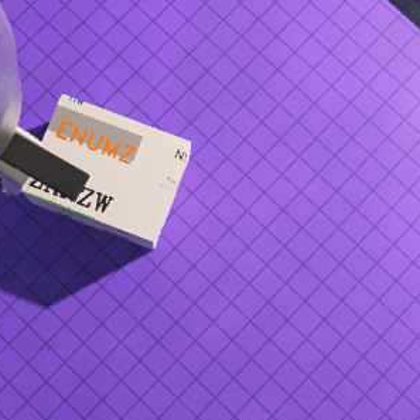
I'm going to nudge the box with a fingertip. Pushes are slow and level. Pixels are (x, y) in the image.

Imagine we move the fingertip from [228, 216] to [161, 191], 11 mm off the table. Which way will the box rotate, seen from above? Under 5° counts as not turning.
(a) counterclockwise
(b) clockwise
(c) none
c

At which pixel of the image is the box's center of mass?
[109, 174]

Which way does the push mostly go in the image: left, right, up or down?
left
